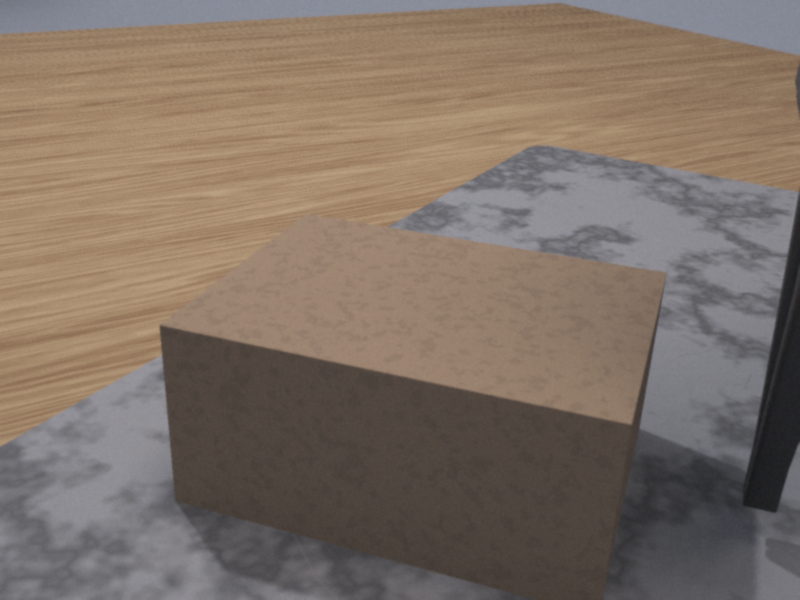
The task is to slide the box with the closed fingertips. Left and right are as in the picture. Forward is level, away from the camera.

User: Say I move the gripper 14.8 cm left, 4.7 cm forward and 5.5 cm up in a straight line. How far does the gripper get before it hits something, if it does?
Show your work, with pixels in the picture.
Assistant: Path of the gripper's tip: [759, 499] to [299, 262]
Height above the table: 1.5 cm to 7.0 cm
After 3.7 cm, a finger hits the box at [647, 352].
Answer: About 3.7 cm
